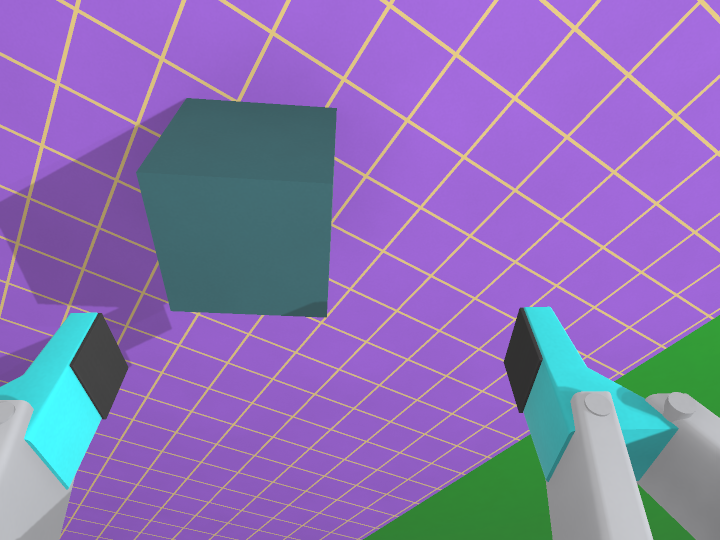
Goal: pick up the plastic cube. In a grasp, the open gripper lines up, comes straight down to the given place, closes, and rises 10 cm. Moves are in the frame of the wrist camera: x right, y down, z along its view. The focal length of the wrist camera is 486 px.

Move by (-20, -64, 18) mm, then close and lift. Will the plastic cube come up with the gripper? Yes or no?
No

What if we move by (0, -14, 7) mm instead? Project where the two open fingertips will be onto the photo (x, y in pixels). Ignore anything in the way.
(130, 283) and (502, 278)

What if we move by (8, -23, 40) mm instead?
(204, 251) and (497, 248)
